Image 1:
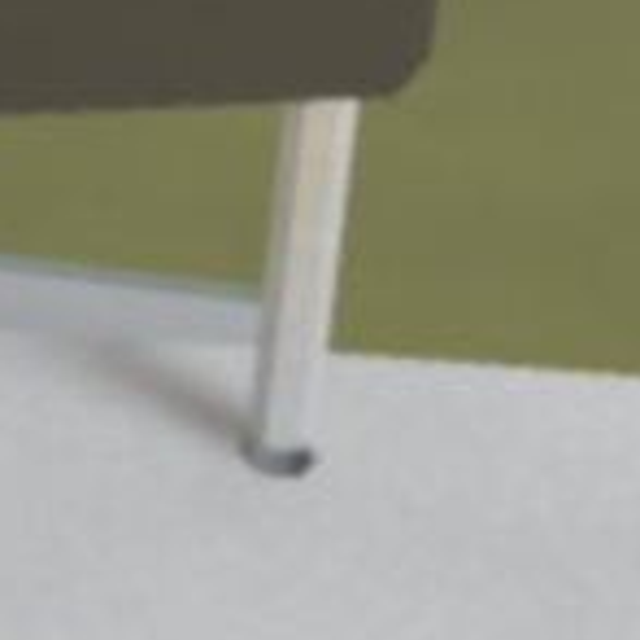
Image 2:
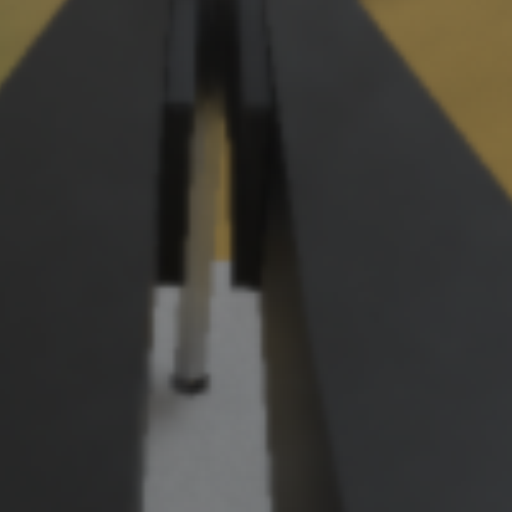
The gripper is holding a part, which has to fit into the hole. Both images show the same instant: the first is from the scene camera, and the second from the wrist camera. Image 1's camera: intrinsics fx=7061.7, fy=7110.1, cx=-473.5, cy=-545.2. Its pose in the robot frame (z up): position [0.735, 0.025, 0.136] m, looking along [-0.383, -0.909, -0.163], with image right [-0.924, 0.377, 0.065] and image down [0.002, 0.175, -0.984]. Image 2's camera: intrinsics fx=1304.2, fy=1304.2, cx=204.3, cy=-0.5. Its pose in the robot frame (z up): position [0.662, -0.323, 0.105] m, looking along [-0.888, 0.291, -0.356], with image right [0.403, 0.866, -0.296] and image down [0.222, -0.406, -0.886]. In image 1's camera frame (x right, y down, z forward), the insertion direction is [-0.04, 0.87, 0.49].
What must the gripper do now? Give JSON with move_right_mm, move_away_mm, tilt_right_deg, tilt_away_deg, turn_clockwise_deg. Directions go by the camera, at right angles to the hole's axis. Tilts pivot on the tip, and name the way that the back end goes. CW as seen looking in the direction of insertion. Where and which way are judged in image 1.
{"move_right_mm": -0.1, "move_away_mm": -0.1, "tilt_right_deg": 0, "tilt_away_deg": 0, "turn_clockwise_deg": 0}
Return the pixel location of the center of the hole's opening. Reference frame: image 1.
[277, 453]
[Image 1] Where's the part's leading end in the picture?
[280, 433]
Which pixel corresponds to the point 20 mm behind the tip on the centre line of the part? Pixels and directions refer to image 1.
[317, 131]
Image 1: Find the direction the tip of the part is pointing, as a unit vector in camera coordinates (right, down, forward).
[-0.04, 0.87, 0.50]
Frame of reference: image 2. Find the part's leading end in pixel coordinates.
[189, 371]
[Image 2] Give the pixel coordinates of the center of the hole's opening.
[190, 381]
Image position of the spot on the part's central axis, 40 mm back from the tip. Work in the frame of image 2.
[213, 13]
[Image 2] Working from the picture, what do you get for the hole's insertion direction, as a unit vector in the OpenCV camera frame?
[-0.05, 0.93, 0.37]
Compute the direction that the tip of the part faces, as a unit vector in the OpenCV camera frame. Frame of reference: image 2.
[-0.06, 0.93, 0.37]
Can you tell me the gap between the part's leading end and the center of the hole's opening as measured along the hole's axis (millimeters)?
1.2 mm
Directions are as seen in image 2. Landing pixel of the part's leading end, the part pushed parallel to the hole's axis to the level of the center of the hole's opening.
[189, 381]
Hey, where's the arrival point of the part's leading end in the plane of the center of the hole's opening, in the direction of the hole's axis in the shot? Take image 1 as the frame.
[278, 452]
